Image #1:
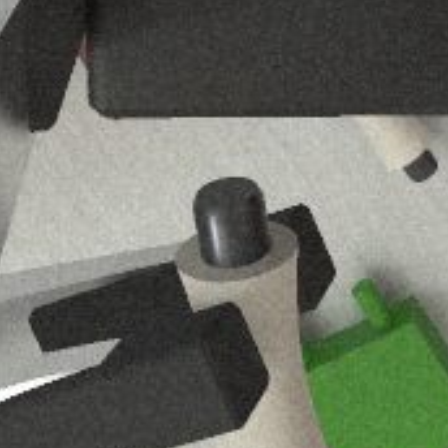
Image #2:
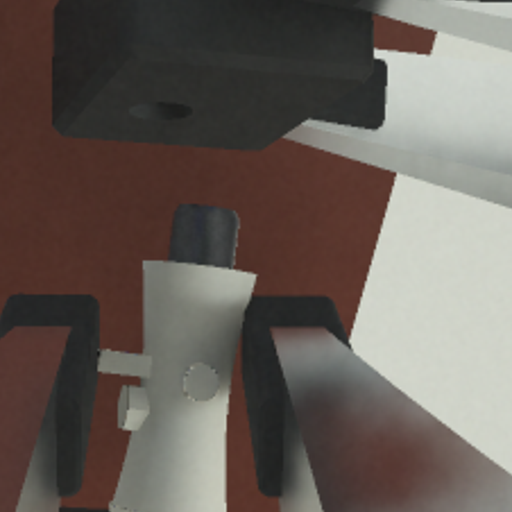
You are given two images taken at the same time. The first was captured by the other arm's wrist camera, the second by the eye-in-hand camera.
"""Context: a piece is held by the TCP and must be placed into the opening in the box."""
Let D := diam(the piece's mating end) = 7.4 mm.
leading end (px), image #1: [226, 191]
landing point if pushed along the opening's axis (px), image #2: [207, 96]
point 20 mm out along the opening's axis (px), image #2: [161, 280]
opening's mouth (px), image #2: [161, 111]
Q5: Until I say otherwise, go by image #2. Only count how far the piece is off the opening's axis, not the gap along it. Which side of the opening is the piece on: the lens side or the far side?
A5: the lens side
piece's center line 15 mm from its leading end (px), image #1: [248, 319]
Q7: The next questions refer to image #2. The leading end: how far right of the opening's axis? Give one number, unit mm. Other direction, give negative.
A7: +5.2
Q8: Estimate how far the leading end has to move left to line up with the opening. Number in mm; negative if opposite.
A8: +5.2
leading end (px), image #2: [207, 208]
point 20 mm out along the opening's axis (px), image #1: [302, 244]
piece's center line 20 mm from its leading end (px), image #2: [185, 386]
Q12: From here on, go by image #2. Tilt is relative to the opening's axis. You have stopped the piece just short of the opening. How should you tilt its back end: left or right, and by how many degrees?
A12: Right, 7°
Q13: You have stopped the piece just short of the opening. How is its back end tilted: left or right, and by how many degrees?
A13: Left, 7°
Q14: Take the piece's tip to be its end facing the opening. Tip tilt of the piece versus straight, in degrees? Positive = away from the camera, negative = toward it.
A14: -6°
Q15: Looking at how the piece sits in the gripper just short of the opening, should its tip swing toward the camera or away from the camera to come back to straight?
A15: Its tip should swing 6° away from the camera.
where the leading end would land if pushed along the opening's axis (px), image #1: [224, 70]
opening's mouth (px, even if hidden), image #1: [302, 60]
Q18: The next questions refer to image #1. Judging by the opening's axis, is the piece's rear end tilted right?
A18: yes
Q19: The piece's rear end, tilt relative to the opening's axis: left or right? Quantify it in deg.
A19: 8° right
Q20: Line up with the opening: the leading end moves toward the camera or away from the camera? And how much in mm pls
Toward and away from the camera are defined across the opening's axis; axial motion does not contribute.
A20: 3.0 mm away
